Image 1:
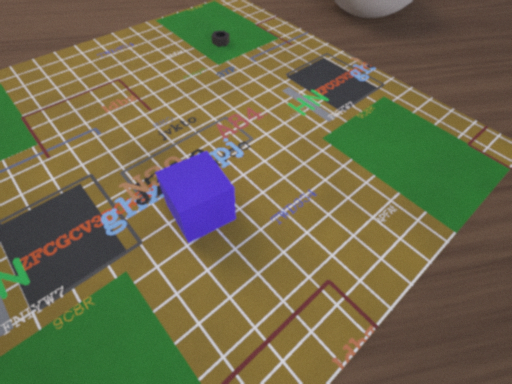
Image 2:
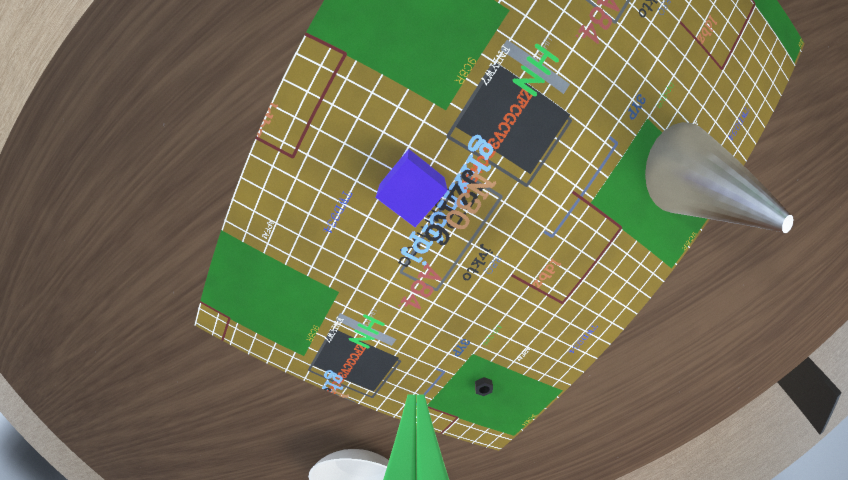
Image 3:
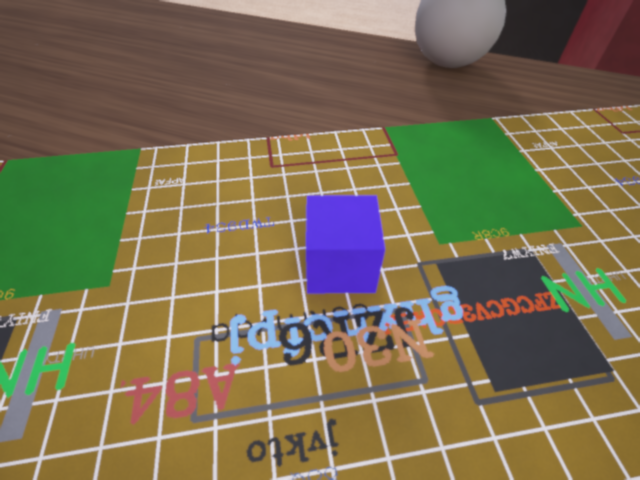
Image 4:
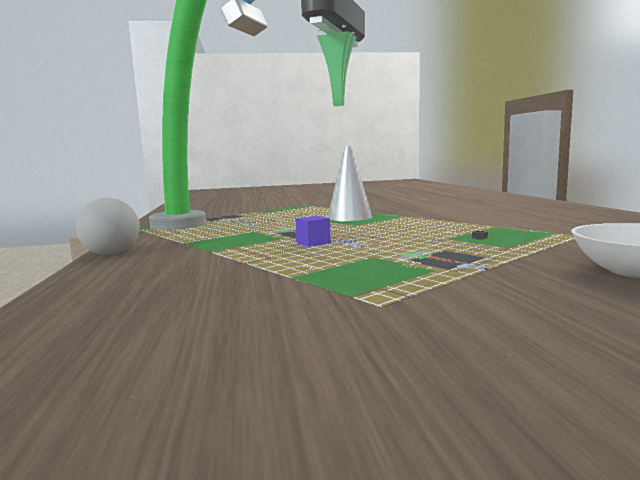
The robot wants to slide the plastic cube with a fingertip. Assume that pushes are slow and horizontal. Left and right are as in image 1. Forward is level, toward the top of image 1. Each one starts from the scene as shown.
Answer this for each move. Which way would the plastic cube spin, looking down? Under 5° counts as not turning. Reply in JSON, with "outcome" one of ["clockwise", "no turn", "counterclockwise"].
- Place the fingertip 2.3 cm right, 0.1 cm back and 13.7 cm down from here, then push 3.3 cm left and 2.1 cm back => {"outcome": "counterclockwise"}
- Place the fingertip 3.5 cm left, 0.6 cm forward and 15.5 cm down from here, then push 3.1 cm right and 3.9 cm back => {"outcome": "clockwise"}
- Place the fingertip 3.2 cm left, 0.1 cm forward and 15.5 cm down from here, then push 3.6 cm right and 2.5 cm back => {"outcome": "clockwise"}
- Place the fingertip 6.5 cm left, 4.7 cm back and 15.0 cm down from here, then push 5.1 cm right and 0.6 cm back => {"outcome": "counterclockwise"}
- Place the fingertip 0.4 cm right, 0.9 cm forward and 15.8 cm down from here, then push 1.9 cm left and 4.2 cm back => {"outcome": "counterclockwise"}
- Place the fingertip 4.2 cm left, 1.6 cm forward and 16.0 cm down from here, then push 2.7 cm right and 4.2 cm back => {"outcome": "no turn"}
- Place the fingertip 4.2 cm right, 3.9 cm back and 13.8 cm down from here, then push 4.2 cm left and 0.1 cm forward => {"outcome": "clockwise"}
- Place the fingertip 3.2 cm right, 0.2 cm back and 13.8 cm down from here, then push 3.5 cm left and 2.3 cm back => {"outcome": "counterclockwise"}
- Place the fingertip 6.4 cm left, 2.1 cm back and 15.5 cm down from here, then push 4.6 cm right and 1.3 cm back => {"outcome": "no turn"}
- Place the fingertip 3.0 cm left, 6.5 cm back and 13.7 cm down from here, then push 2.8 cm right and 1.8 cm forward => {"outcome": "counterclockwise"}
